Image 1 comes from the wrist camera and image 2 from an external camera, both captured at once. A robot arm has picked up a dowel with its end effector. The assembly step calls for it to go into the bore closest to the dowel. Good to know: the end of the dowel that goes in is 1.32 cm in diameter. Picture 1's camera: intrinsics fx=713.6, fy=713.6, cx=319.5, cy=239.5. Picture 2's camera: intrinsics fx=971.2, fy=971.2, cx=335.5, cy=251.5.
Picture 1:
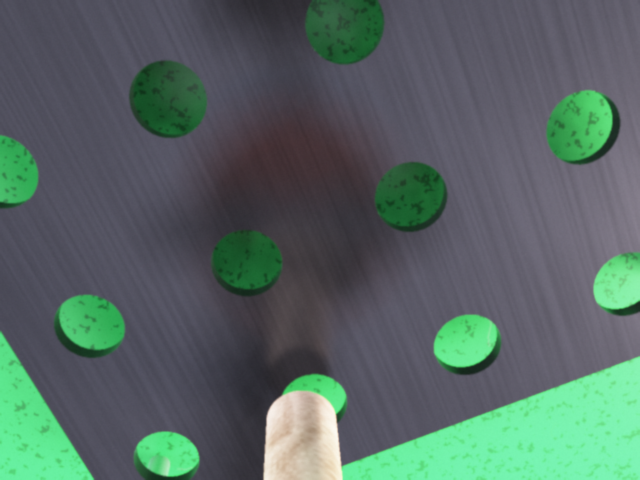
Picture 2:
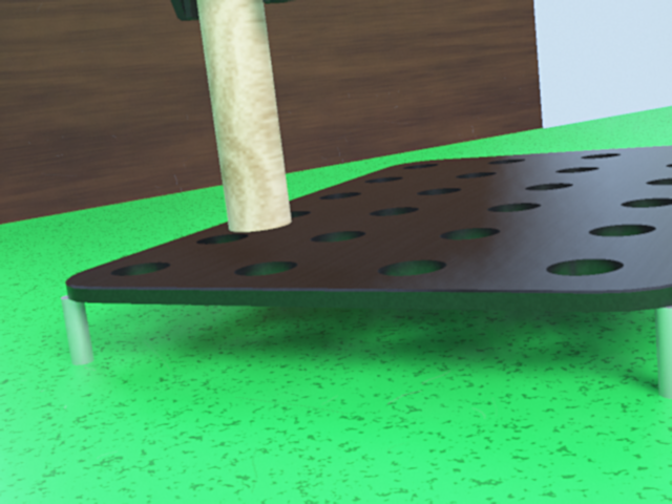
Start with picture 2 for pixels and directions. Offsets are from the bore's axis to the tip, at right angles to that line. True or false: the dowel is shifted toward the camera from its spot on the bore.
False
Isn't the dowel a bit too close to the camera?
No
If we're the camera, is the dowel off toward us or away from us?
away from us
